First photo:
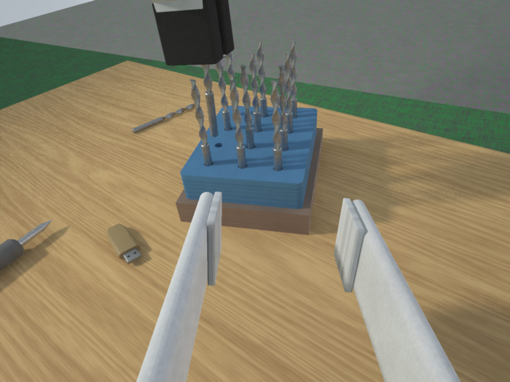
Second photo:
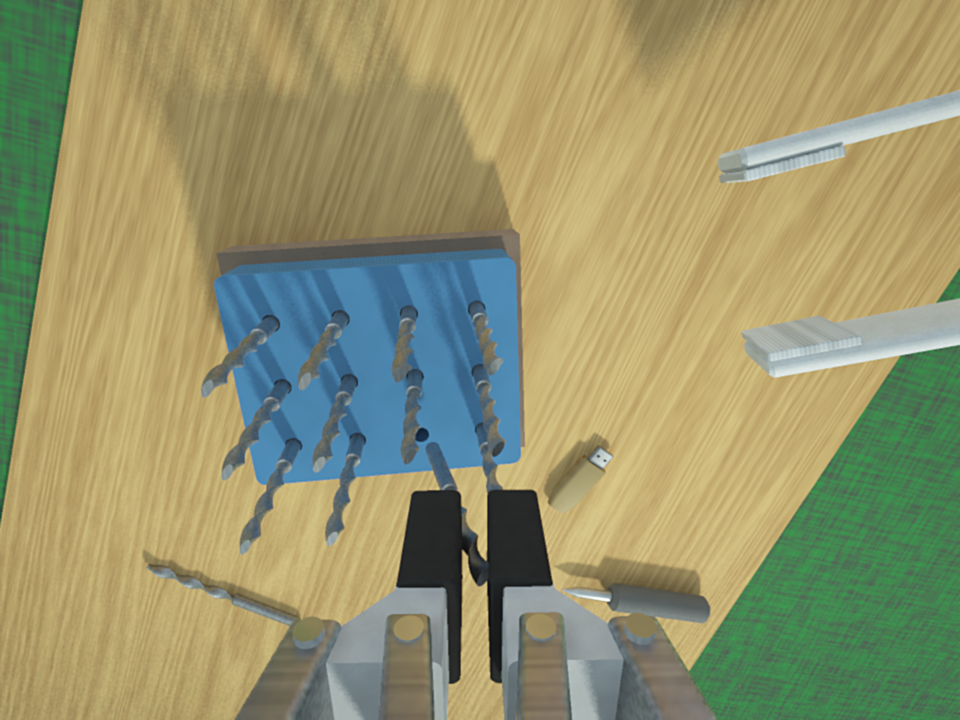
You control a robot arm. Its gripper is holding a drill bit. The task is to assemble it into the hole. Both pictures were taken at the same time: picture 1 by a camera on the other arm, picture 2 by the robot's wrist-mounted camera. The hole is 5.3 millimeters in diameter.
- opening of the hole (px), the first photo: (219, 145)
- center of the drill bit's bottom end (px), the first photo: (214, 135)
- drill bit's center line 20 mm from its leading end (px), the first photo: (210, 106)
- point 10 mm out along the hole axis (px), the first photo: (216, 130)
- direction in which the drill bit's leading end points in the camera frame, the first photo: [0.02, 0.66, 0.75]
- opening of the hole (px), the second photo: (420, 434)
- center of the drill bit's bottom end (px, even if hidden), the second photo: (432, 448)
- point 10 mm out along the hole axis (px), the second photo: (420, 450)
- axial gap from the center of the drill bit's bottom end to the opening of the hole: 9.1 mm
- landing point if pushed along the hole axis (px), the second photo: (432, 434)
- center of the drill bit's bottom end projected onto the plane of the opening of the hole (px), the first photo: (216, 148)

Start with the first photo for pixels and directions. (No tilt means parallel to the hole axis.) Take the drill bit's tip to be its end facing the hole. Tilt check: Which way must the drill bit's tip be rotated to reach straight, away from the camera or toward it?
The tip must be rotated 10° toward the camera.

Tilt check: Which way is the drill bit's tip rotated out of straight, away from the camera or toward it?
The tip is rotated 10° away from the camera.

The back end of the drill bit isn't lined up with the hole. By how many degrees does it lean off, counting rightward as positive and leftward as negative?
+2°

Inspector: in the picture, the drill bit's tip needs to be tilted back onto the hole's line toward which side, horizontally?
Right

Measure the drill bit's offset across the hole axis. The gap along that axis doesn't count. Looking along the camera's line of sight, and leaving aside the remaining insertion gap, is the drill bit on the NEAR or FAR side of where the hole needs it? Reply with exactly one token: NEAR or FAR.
NEAR

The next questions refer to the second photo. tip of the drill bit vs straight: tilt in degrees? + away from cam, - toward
+6°
